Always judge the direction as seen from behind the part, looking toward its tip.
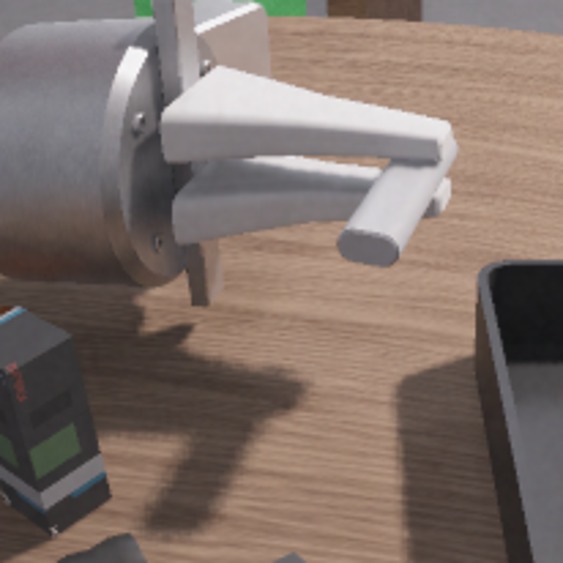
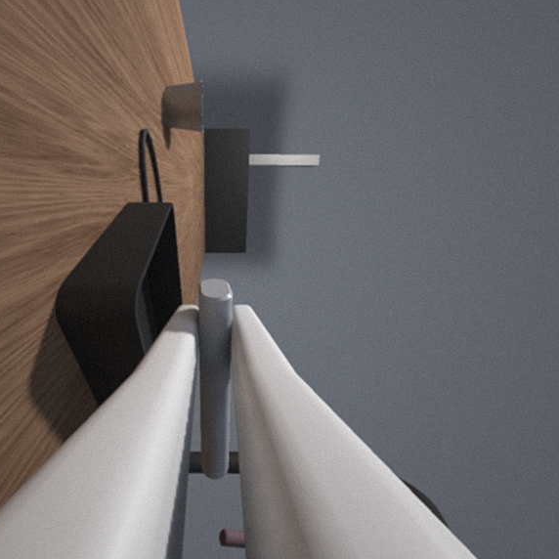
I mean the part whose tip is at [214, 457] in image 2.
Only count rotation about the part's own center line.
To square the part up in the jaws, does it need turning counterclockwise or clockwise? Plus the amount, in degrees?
clockwise, 5°
